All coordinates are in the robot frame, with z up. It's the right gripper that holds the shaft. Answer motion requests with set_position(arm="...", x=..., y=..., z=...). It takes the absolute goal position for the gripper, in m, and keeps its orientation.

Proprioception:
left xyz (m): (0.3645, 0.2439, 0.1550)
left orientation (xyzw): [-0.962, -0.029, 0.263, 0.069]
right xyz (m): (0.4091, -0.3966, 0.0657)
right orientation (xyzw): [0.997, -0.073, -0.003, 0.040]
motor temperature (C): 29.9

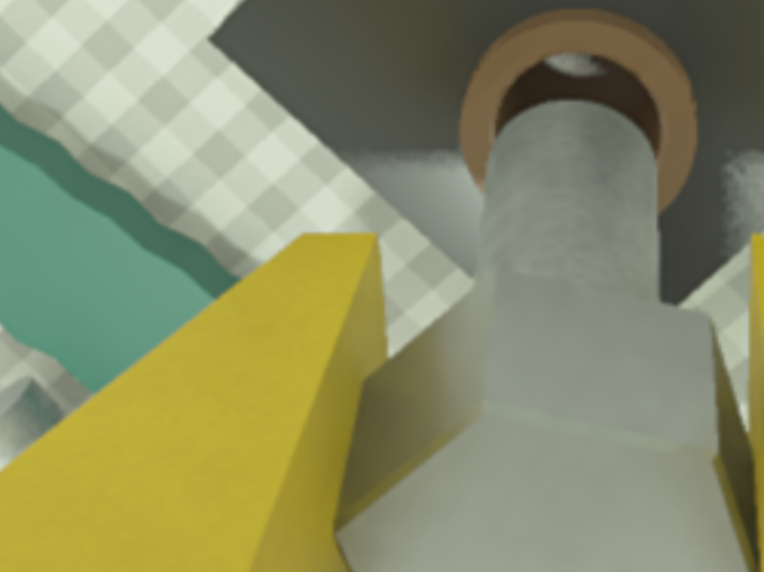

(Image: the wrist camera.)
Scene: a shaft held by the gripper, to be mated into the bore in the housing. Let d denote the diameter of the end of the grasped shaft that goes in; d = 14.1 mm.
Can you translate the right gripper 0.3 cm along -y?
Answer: set_position(arm="right", x=0.4091, y=-0.3996, z=0.0657)
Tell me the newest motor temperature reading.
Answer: 29.9 C
